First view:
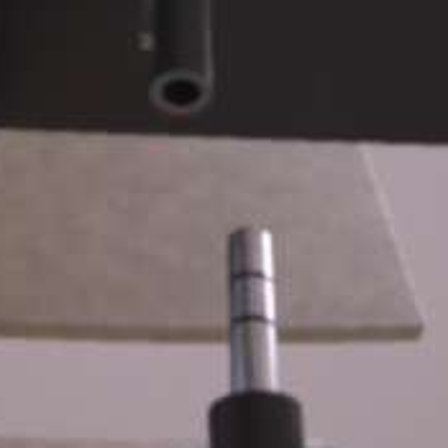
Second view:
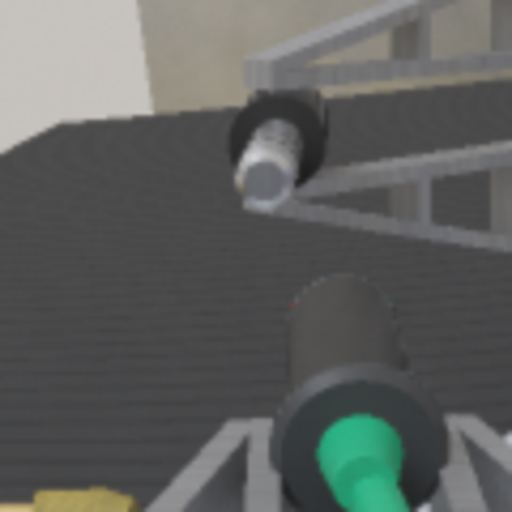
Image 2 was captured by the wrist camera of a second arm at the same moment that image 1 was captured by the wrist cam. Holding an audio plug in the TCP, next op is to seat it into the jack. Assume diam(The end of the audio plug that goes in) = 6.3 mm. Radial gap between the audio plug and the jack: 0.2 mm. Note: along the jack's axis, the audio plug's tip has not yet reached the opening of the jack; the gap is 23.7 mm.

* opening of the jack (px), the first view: (181, 92)
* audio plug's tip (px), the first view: (247, 235)
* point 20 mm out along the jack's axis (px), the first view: (181, 188)
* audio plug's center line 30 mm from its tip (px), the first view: (255, 411)
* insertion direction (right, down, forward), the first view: [-0.04, -0.72, 0.69]
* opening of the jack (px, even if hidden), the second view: (342, 328)
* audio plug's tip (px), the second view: (264, 180)
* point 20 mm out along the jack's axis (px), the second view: (334, 277)
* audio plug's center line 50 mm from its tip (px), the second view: (283, 125)
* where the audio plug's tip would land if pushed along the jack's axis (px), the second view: (261, 225)
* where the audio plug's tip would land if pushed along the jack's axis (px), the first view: (240, 121)
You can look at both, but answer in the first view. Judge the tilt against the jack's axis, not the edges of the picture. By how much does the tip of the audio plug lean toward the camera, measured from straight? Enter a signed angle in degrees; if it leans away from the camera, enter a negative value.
-2°
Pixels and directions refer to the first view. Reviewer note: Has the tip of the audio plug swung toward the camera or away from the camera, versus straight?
The tip has swung 2° away from the camera.
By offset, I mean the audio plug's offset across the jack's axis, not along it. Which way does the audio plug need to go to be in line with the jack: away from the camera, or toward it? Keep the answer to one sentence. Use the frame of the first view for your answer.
It needs to go toward the camera.
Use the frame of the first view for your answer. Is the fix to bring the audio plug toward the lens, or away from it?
Toward the lens, 7 mm.
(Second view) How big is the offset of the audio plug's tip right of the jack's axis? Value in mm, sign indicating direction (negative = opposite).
-7
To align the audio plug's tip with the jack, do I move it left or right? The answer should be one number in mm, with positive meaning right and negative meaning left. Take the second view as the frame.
7
